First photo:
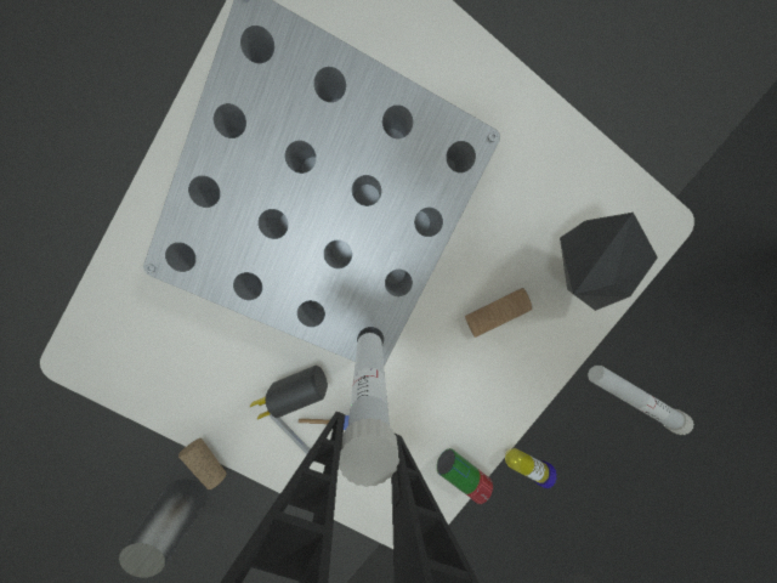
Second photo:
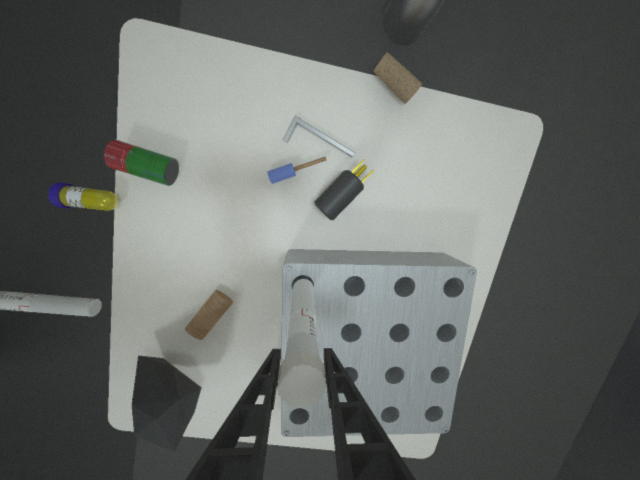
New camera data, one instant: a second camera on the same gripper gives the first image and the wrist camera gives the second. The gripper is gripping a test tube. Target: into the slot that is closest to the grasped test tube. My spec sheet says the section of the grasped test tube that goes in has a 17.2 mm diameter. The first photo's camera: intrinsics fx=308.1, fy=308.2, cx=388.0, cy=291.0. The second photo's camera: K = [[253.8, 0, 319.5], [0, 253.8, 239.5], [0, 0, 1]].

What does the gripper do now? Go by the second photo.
It's lined up and straight, so guide it straight in.
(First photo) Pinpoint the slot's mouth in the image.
(370, 339)
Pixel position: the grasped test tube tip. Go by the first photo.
(369, 344)
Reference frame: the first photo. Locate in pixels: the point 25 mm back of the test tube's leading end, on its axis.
(369, 359)
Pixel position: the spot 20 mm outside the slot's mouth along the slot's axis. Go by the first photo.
(370, 350)
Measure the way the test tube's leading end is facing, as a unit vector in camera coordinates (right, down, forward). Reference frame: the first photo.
[-0.06, -0.21, 0.98]
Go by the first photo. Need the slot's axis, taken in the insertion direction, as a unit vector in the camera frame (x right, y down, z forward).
[-0.06, -0.21, 0.98]
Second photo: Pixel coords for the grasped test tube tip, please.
(303, 288)
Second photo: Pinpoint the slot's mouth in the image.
(302, 285)
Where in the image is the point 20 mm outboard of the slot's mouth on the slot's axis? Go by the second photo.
(302, 295)
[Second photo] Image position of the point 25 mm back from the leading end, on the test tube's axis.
(303, 300)
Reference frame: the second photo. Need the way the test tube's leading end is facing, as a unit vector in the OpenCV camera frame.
[-0.06, -0.20, 0.98]
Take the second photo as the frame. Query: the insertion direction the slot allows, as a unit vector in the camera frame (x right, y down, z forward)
[-0.06, -0.21, 0.98]
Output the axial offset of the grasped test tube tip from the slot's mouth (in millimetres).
7.5
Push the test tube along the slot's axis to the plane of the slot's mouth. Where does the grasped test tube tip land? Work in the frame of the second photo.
(303, 284)
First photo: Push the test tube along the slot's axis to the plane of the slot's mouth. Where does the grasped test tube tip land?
(369, 340)
